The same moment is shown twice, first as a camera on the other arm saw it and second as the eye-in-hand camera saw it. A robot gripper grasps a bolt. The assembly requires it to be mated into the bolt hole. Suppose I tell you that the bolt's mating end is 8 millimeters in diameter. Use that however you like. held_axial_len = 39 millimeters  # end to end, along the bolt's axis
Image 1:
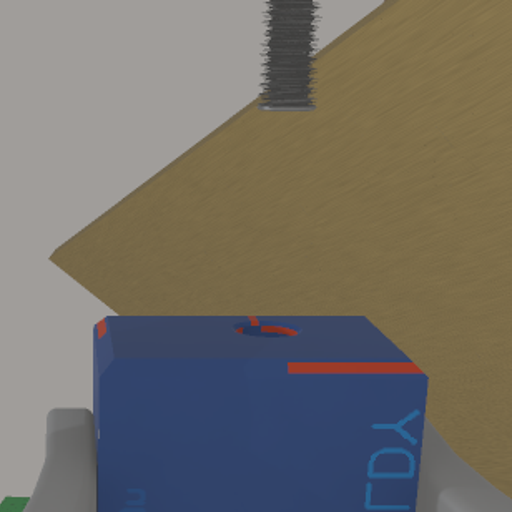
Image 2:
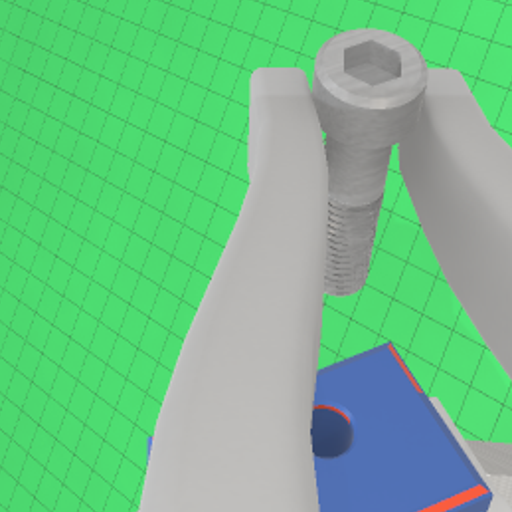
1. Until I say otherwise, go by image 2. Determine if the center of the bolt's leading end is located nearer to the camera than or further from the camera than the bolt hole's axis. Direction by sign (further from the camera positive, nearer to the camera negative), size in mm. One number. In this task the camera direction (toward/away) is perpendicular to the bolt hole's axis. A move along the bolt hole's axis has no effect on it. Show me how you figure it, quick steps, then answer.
Image 2: tip at (336, 273), bolt hole at (324, 429)
Image 1: tip at (286, 109), bolt hole at (266, 328)
Let g be the gap along the axis, d the offset away from image 2's camera, and s the offset to the right in image 2
s ≈ -2.0 mm
In image 2 it looks 19.6 mm out along the axis: 0.51 g + 0.86 d + 0.01 s = 19.6
In image 1 it looks 28.9 mm out along the axis: 0.97 g + 0.2 d - 0.11 s = 28.9
Solving: g = 28.3 mm, d = 6.0 mm
Final answer: 6.0

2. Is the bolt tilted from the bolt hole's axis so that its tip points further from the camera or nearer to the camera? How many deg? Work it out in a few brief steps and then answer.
Tip at (336, 273)
30 mm back along its center line: (363, 116)
If it were straight, that would be at (363, 116)
The difference has a component of 0.0 px nearer to the camera
At about 6.39 px/mm, that's 0.0 / 6.39 = 0.0 mm
Its rear end leans asin(0.0 / 30) = 0° that way
Final answer: 0°

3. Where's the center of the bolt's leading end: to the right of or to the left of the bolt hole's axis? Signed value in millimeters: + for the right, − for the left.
-2.0
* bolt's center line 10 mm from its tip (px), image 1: (290, 30)
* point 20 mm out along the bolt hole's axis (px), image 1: (274, 178)
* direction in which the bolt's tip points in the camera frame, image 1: [0.00, 0.95, 0.31]
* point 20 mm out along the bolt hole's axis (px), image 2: (339, 349)
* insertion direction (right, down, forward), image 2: [0.01, 0.69, 0.72]
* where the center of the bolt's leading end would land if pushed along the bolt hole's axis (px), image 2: (317, 389)
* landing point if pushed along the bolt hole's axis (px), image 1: (274, 318)
